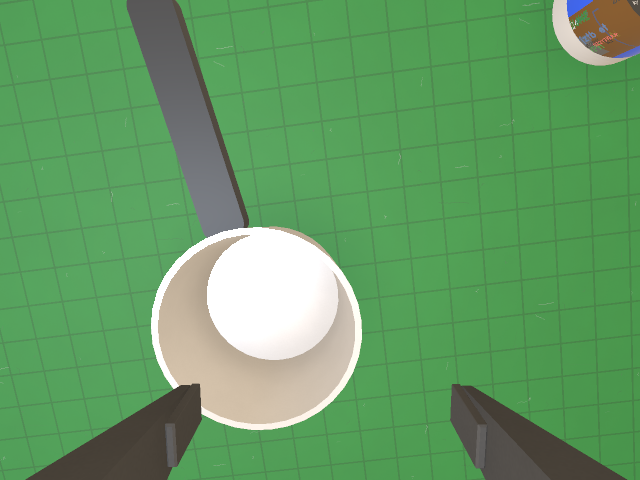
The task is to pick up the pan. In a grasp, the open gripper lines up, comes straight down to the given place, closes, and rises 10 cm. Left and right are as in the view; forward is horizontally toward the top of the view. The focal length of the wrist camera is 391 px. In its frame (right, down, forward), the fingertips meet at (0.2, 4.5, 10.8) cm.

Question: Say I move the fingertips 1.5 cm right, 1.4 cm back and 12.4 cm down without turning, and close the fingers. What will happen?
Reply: It's held firmly, and lifts cleanly.

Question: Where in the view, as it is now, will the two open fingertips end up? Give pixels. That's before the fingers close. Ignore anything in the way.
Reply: (292, 309) and (408, 309)
